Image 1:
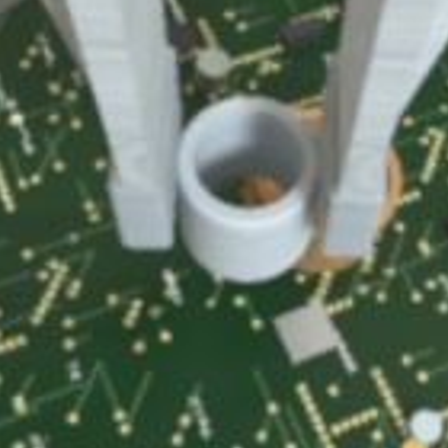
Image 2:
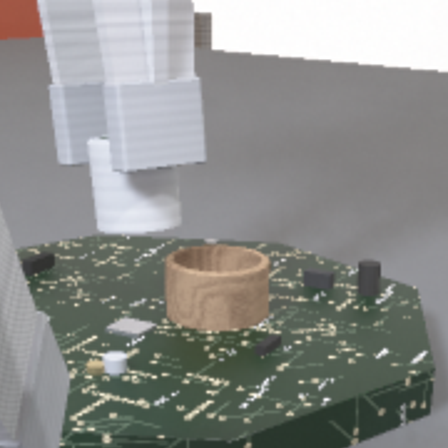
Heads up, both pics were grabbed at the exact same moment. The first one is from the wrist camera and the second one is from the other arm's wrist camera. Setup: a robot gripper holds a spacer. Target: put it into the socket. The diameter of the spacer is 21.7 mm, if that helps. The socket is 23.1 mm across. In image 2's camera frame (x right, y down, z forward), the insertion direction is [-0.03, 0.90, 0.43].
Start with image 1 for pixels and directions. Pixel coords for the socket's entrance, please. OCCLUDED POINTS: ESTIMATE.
(327, 171)
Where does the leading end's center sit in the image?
(246, 219)
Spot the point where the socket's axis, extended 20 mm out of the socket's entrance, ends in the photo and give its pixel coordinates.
(351, 116)
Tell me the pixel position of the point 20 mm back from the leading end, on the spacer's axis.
(248, 165)
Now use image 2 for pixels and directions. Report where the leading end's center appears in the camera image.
(139, 225)
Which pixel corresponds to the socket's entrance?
(217, 258)
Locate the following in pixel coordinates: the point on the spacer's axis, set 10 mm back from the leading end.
(135, 186)
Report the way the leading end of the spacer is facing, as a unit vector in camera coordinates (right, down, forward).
[0.05, 0.93, 0.36]
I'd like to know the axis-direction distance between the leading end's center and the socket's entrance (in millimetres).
7.3 mm
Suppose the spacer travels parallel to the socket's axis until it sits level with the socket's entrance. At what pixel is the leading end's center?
(140, 253)
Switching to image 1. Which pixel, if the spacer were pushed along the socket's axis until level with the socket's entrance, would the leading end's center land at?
(241, 236)
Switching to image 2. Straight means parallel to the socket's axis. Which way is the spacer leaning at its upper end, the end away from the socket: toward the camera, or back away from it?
Back away from it
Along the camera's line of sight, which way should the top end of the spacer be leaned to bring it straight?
Toward the camera
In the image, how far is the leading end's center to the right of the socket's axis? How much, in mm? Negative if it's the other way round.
-20.0
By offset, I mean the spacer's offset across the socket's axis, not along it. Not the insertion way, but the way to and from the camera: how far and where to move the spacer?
5.3 mm closer to the camera
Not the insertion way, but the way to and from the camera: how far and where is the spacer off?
5.3 mm too far from the camera
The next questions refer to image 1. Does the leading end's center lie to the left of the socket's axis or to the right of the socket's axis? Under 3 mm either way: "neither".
left
